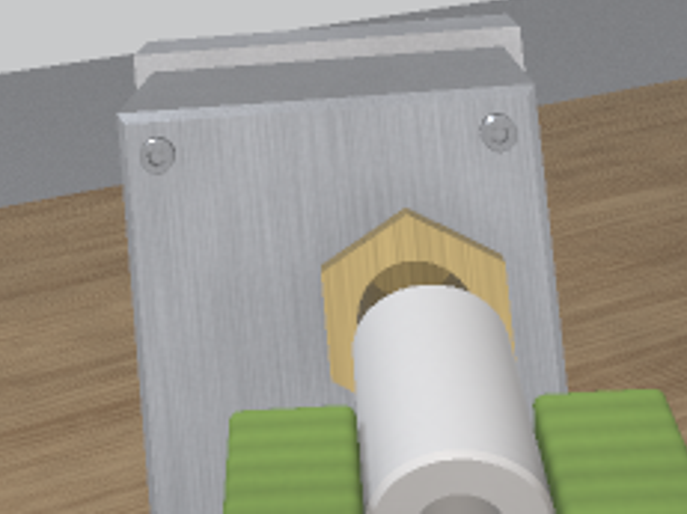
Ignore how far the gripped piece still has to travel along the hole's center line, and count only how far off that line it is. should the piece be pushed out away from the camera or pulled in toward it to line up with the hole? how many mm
pushed out away from the camera, 13 mm
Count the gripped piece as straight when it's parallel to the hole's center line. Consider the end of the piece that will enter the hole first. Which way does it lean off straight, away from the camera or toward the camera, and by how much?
Toward the camera, 19°
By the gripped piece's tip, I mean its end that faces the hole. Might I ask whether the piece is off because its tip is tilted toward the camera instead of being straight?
Yes
